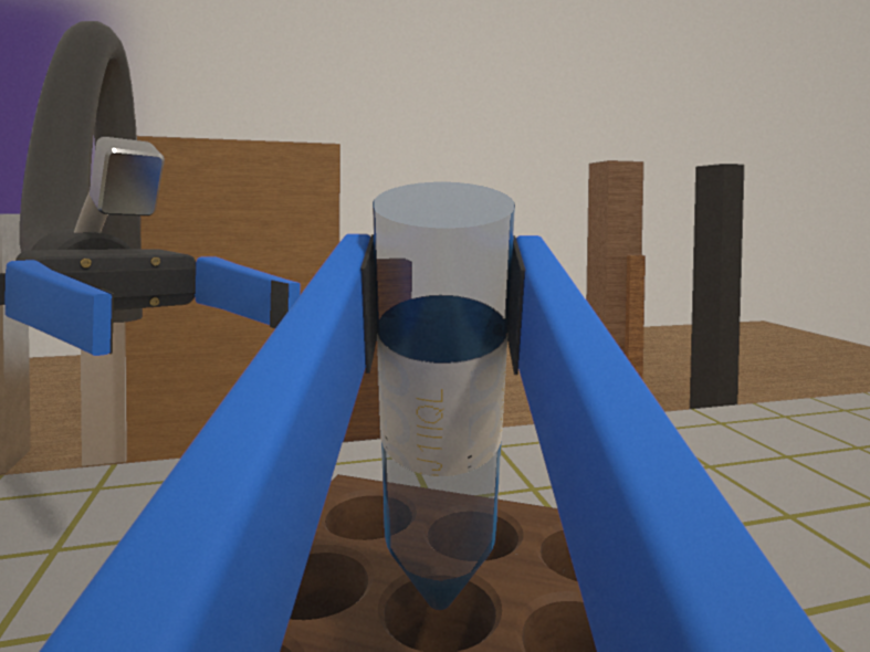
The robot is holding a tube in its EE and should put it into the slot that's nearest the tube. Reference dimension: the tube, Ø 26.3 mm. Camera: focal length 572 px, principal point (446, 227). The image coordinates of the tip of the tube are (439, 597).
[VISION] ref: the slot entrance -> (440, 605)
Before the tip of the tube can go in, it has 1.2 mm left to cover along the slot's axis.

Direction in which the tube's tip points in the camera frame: [-0.01, 0.93, 0.36]
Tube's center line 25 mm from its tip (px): (440, 523)
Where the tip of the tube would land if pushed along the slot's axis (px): (439, 602)
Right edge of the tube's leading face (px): (452, 597)
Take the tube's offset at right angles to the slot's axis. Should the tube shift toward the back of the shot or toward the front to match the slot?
Toward the front
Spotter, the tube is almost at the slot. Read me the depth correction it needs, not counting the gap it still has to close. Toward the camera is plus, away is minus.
+1.1 mm
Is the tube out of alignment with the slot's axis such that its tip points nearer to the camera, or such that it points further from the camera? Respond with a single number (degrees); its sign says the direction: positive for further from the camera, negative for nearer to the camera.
19
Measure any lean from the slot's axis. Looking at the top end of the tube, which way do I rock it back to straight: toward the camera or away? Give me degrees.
Away from the camera, 19°
